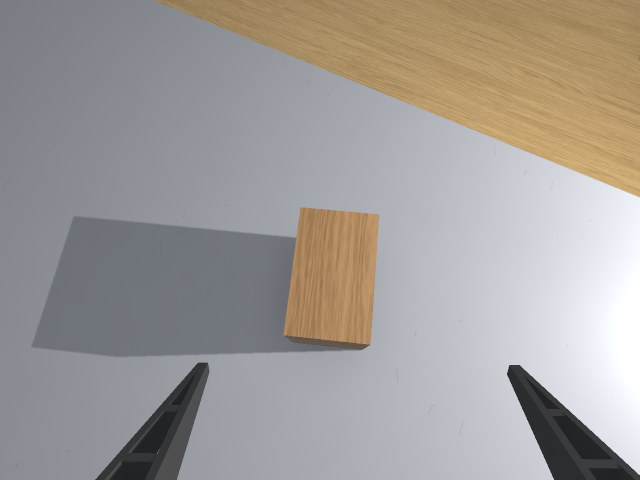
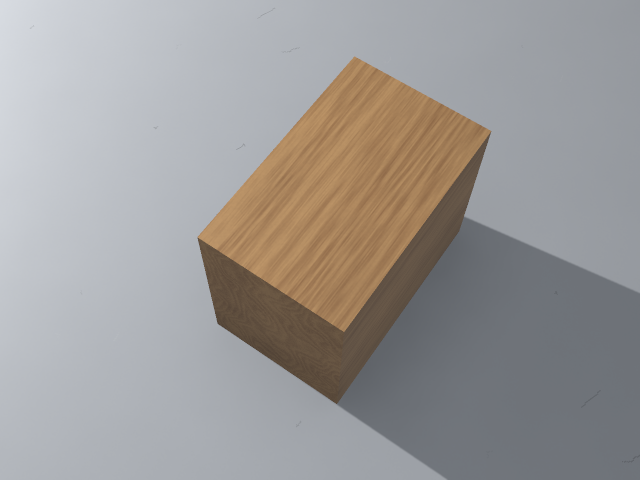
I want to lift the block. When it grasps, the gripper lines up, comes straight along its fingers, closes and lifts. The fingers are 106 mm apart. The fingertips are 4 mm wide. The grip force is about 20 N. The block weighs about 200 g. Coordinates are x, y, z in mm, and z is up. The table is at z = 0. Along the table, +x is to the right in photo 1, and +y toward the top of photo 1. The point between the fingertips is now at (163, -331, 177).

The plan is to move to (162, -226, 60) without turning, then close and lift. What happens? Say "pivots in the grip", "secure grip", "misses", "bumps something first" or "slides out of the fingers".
secure grip

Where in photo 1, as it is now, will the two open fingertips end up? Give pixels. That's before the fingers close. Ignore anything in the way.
(266, 215) and (413, 215)
